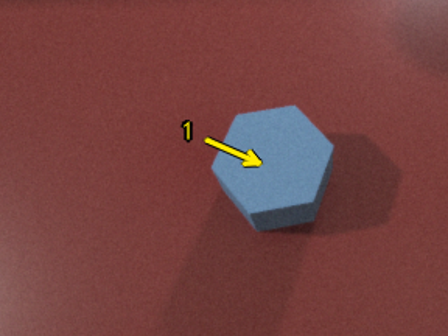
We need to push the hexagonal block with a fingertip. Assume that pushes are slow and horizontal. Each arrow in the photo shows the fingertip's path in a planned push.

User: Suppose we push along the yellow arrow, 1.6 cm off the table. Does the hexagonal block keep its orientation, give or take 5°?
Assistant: Yes
